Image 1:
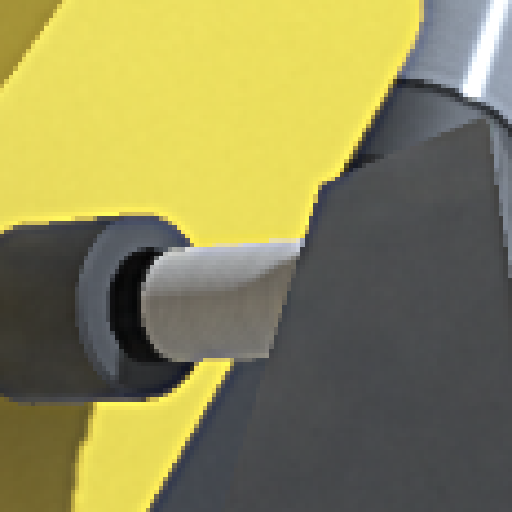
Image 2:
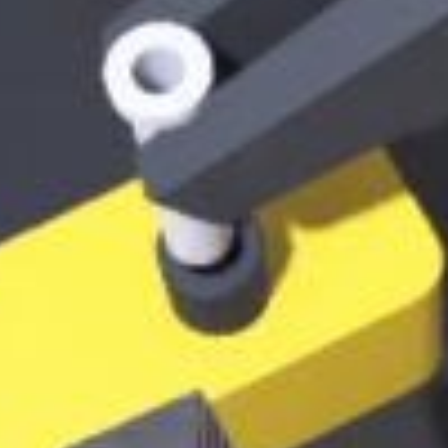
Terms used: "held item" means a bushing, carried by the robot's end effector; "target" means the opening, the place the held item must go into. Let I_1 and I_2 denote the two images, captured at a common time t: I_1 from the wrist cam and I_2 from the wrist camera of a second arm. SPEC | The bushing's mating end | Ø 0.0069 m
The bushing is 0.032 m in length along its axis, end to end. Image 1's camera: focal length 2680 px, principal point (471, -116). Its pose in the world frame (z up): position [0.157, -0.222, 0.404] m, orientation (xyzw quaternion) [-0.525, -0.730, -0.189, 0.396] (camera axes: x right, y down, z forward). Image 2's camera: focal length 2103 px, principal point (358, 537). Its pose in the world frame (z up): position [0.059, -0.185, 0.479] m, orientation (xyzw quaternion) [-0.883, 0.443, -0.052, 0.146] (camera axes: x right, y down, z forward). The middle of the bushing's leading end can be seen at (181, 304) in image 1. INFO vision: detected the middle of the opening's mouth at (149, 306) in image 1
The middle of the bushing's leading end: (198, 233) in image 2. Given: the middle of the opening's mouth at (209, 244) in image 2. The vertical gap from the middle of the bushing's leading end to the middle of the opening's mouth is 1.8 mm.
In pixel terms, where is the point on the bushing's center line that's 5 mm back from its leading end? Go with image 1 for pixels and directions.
(240, 301)
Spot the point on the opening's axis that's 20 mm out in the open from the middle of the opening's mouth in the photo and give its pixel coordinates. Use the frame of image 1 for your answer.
(396, 290)
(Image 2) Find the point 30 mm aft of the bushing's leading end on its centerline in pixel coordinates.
(161, 84)
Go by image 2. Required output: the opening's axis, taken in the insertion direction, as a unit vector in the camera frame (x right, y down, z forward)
[0.04, 0.30, 0.95]
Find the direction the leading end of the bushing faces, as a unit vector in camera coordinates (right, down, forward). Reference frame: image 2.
[0.04, 0.30, 0.95]
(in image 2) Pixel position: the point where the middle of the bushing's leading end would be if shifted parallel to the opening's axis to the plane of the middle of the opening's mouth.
(200, 241)
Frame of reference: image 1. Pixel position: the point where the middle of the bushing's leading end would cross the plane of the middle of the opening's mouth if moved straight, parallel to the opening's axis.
(161, 306)
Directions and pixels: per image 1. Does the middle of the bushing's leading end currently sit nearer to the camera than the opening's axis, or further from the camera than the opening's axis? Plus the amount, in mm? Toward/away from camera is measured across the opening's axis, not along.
Further, 1.0 mm
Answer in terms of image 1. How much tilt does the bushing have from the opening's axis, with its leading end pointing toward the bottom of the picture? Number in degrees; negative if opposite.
0.0
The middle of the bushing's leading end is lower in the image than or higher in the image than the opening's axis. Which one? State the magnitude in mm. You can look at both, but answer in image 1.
0.0 mm
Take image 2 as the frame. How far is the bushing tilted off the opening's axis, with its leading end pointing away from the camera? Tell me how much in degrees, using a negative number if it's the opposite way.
0.0
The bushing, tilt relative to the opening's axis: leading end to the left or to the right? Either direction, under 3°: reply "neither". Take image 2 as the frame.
neither
